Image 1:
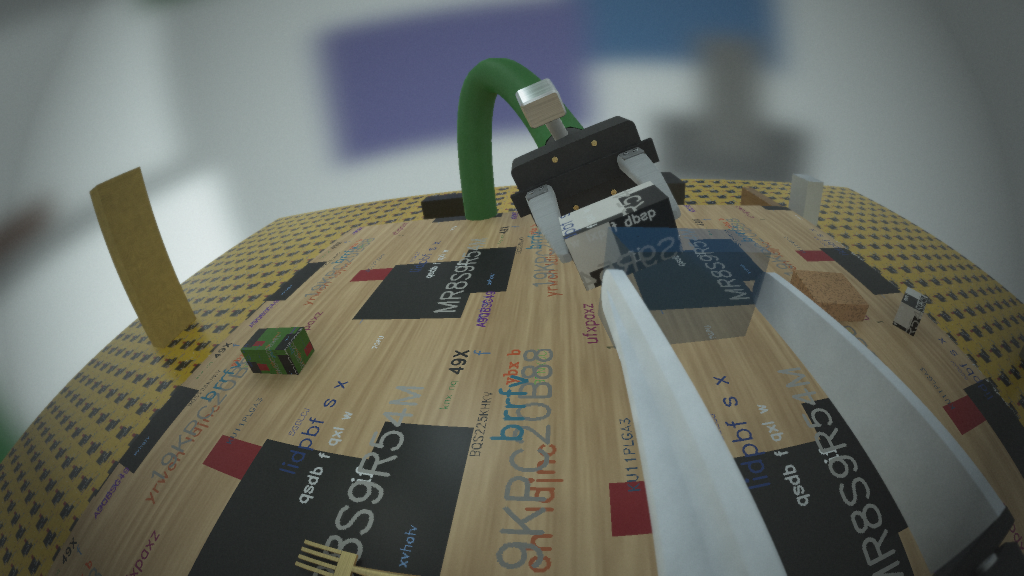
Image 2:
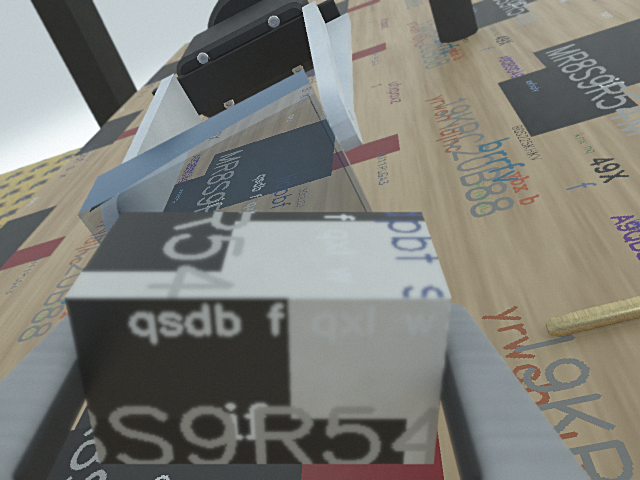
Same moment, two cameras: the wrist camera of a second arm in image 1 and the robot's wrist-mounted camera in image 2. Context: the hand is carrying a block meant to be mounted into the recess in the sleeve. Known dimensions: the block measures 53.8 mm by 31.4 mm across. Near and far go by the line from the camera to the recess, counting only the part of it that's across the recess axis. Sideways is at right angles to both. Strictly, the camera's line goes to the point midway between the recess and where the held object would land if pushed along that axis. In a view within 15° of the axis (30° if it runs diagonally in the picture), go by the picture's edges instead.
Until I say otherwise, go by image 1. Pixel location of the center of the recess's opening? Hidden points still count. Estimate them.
(670,271)
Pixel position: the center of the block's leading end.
(626,246)
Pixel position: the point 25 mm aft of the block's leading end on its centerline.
(615,226)
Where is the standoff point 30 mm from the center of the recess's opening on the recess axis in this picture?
(643,244)
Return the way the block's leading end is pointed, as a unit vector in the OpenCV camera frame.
[-0.03, 0.52, -0.85]
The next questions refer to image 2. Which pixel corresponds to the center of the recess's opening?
(234,222)
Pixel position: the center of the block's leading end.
(274,286)
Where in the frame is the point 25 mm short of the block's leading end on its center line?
(264,369)
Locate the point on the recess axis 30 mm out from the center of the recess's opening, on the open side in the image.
(234,289)
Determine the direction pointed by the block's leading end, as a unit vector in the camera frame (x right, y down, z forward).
[0.00, -0.45, 0.89]
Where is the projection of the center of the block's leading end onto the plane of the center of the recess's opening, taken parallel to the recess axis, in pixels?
(267,215)
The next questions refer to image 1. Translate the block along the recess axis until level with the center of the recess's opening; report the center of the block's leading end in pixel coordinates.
(653,276)
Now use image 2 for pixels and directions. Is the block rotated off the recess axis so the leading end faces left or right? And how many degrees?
Right, 7°
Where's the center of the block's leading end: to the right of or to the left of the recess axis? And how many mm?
Right, 7.7 mm
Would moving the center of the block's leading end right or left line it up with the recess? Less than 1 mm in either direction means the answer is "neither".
Left
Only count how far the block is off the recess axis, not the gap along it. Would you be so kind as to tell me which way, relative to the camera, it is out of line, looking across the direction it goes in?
Toward the camera
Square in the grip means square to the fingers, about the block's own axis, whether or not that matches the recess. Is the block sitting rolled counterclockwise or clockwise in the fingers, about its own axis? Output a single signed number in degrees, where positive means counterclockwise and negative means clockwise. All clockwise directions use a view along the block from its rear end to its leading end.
0
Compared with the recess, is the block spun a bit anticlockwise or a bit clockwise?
clockwise
